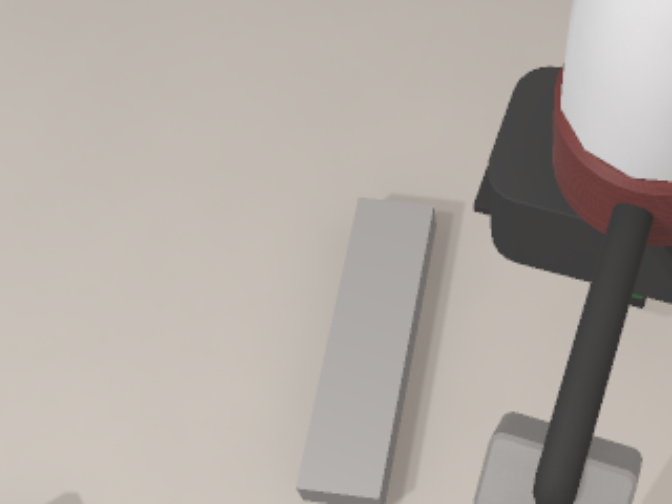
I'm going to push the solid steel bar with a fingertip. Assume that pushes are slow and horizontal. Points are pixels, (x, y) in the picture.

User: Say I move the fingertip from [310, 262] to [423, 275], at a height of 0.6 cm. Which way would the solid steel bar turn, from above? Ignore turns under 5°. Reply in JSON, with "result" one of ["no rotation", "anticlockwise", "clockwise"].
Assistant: {"result": "clockwise"}

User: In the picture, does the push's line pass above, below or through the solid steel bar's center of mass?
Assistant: Above it

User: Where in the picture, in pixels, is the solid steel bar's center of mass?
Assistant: [370, 348]

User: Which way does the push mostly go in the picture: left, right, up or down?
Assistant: right
